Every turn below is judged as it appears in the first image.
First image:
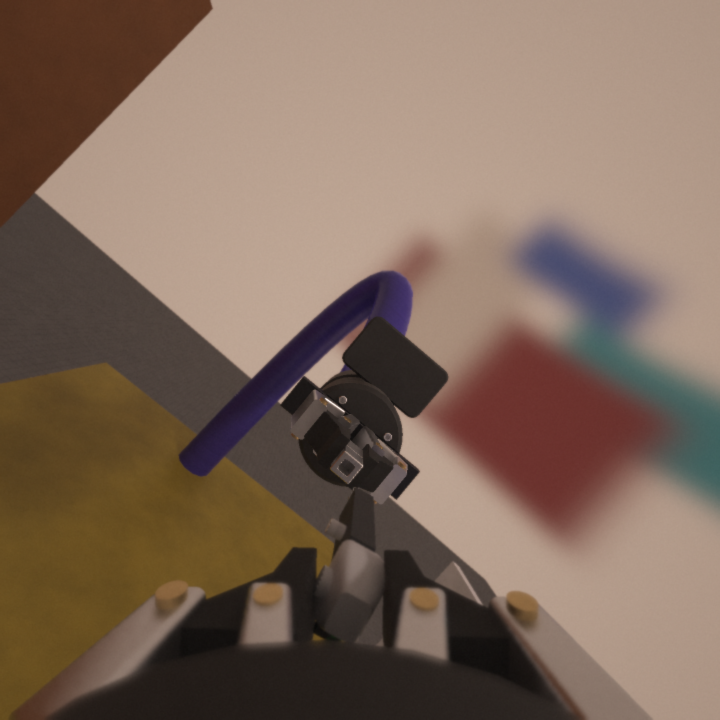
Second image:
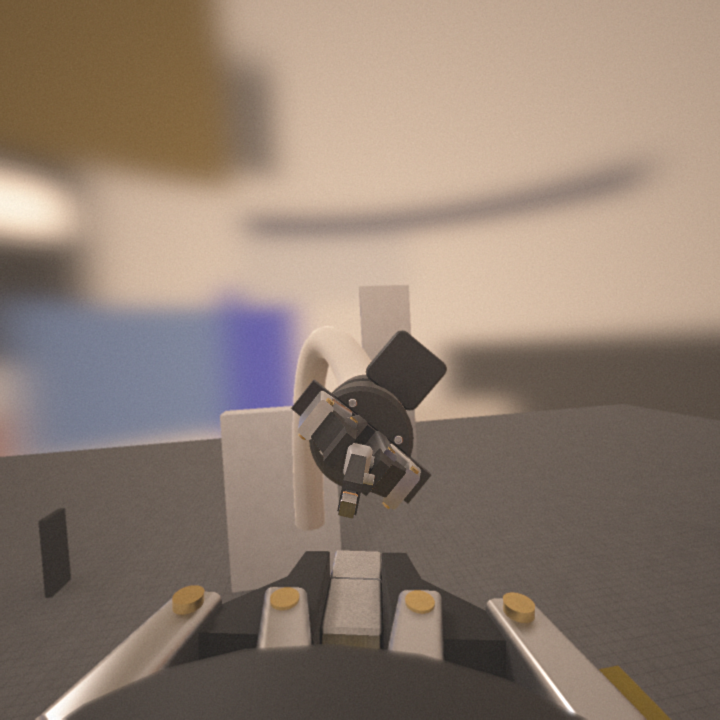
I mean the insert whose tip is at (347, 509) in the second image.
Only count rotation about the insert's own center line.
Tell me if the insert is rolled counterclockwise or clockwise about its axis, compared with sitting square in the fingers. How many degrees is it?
27.3 degrees clockwise
